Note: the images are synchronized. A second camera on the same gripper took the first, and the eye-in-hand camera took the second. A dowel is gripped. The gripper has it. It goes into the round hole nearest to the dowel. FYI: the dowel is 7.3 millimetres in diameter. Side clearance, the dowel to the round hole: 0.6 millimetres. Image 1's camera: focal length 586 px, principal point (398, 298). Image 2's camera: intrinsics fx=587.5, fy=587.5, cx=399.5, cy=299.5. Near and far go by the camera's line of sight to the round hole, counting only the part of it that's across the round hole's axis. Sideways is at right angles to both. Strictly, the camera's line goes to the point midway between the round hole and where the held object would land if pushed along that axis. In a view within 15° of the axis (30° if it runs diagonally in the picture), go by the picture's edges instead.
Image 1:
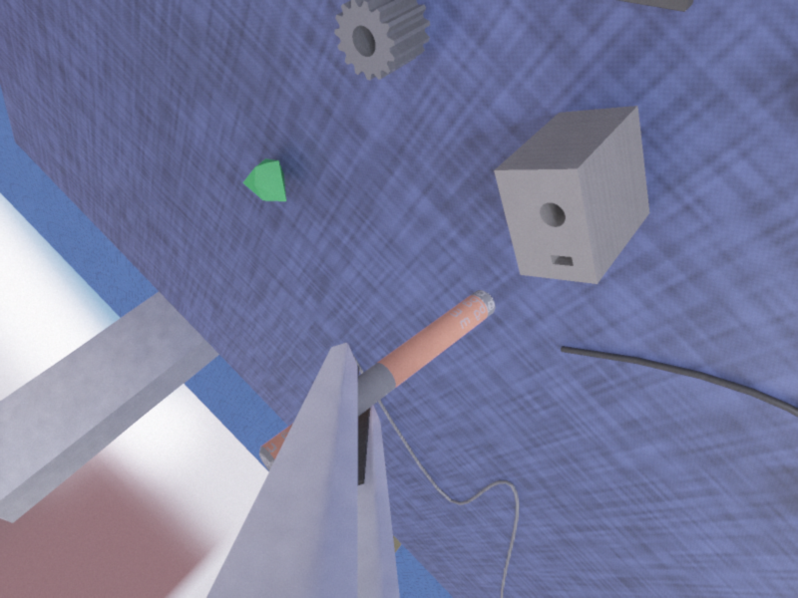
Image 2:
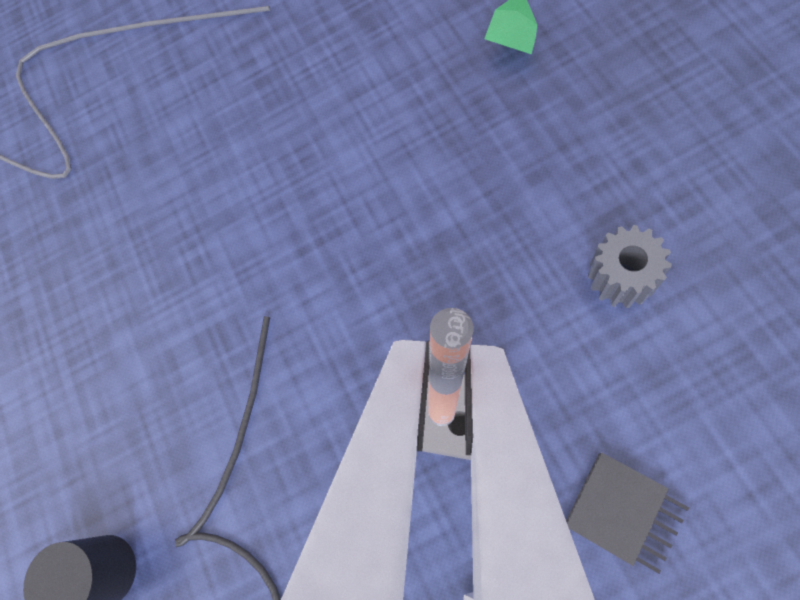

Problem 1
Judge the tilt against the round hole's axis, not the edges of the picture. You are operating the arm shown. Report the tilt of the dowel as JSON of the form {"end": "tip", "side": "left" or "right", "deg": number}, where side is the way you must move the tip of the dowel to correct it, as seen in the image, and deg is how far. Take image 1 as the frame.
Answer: {"end": "tip", "side": "left", "deg": 9}

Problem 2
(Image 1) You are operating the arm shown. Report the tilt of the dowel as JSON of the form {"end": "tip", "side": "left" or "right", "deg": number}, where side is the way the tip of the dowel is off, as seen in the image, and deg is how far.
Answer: {"end": "tip", "side": "right", "deg": 9}

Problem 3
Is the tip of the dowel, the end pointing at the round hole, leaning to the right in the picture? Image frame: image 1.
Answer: Yes

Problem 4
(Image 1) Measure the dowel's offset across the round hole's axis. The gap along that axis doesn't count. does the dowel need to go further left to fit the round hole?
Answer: yes

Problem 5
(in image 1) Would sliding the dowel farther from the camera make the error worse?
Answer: Yes

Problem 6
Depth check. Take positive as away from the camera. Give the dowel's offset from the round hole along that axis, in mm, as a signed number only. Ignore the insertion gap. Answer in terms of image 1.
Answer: +0.9
